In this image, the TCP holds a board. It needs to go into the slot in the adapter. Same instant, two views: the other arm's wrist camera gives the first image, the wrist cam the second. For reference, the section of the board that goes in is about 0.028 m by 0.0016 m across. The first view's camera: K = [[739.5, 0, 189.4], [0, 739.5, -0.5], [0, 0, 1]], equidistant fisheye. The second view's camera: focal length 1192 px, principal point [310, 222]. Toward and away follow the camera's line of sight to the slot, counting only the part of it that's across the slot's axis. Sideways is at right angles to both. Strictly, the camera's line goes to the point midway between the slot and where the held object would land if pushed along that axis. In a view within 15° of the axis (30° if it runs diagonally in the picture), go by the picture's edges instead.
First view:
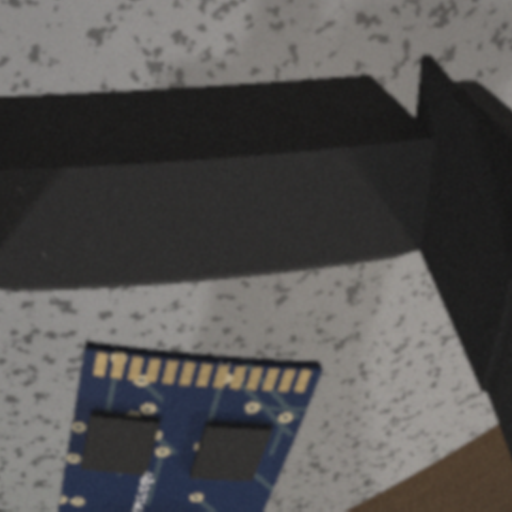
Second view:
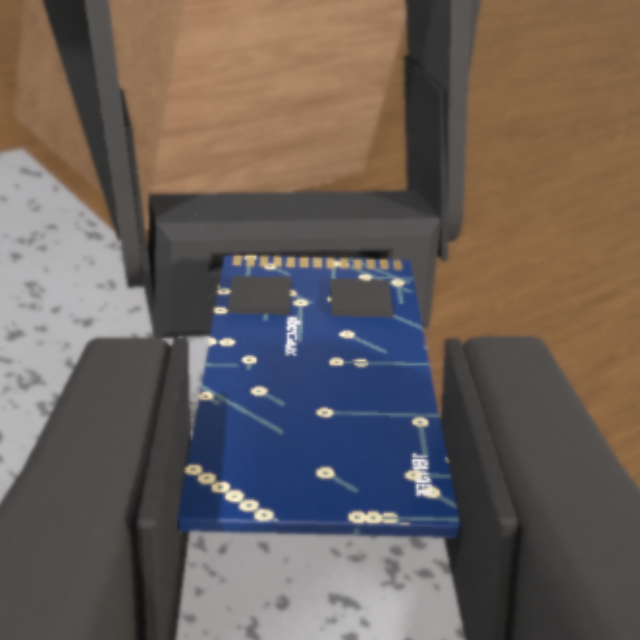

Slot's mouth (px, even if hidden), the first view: [202, 260]
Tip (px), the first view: [207, 357]
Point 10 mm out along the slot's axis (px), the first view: [203, 328]
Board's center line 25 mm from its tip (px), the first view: [168, 488]
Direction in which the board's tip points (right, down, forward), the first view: [0.19, -0.96, -0.22]
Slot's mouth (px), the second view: [302, 261]
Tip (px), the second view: [317, 261]
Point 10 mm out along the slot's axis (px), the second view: [315, 287]
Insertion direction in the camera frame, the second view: [-0.21, -0.36, 0.91]
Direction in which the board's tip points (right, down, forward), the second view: [0.00, -0.36, 0.93]
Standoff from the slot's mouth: 10.8 mm
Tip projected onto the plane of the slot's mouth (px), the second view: [302, 235]
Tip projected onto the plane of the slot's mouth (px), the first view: [206, 283]
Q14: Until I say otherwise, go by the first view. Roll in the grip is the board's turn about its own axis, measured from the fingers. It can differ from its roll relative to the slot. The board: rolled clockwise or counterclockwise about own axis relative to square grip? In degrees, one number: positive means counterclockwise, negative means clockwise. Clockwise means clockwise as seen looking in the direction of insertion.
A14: -1
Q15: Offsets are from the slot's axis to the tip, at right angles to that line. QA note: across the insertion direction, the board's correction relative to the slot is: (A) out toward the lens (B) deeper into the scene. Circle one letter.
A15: B
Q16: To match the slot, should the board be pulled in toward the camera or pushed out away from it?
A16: Pushed out
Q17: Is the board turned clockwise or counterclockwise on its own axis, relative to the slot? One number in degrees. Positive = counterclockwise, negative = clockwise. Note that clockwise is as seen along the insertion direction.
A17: 2
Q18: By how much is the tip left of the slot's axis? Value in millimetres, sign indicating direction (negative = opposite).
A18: -0.4
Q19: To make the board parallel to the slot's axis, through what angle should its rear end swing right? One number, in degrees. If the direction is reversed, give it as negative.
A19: 12
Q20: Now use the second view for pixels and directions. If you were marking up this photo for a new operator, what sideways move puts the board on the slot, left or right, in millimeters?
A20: Left, 2.1 mm
